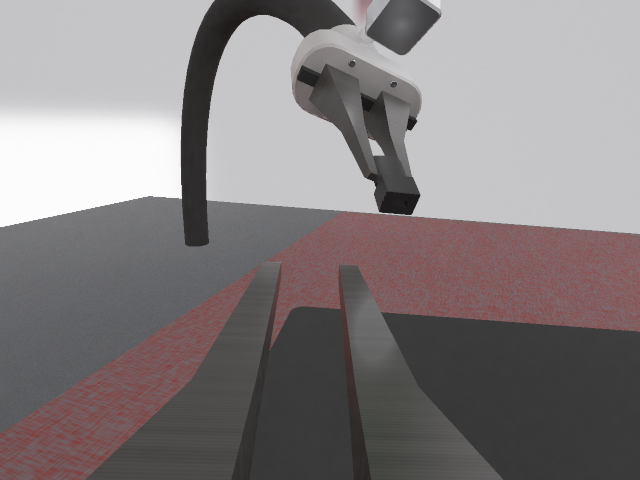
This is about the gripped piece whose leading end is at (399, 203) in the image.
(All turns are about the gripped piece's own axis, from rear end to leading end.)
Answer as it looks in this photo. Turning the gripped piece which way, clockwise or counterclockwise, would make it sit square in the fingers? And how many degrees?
16 degrees clockwise

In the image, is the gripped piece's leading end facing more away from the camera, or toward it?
toward
